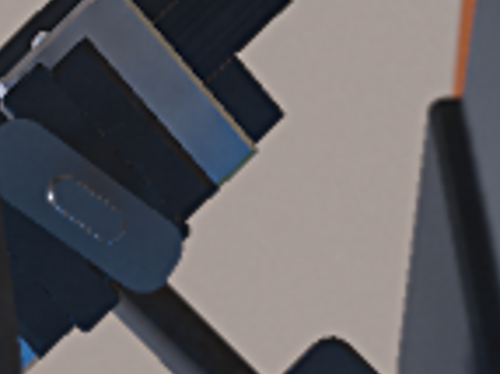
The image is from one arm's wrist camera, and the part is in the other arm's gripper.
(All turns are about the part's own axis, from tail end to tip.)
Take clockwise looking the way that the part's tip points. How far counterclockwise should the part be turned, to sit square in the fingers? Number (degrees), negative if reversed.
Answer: 11
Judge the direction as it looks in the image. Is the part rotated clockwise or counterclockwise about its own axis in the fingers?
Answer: Counterclockwise
